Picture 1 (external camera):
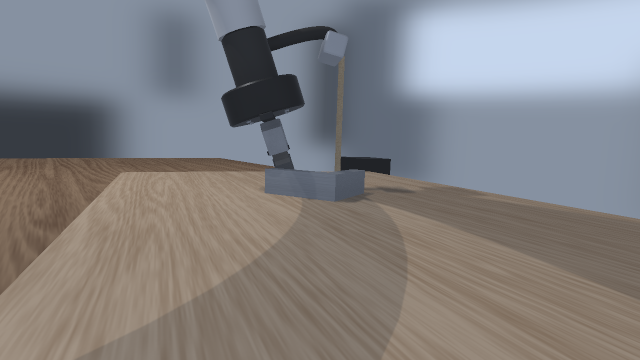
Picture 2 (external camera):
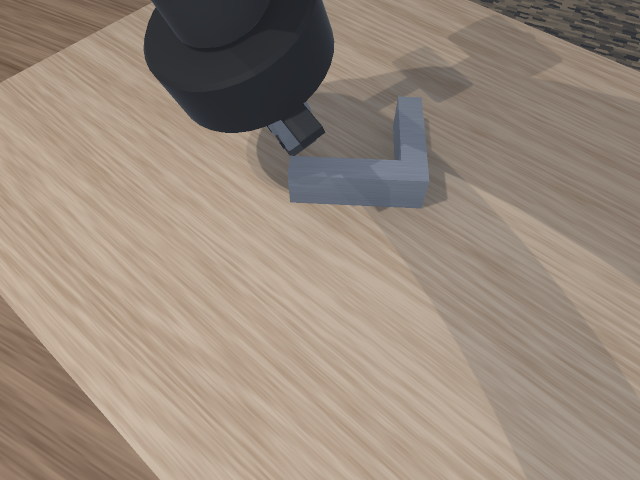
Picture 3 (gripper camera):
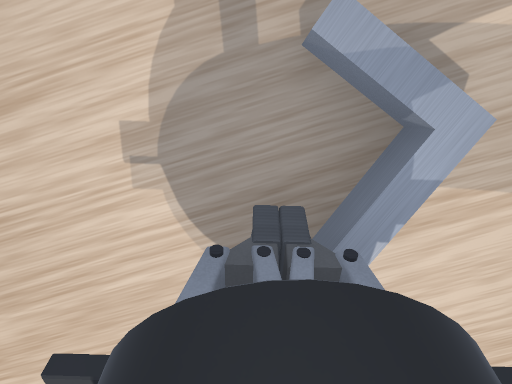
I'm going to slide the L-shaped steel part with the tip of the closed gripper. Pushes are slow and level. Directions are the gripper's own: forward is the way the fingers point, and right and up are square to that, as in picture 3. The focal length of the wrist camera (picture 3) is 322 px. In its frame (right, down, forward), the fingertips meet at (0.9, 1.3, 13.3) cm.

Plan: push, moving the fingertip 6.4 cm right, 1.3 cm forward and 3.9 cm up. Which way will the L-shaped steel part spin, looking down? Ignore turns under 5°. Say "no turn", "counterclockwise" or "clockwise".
counterclockwise

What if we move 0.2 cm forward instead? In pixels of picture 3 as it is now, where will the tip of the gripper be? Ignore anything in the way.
(277, 222)

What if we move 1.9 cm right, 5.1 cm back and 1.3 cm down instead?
(345, 365)

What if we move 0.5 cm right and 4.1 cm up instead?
(301, 130)

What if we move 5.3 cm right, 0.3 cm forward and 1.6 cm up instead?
(415, 193)
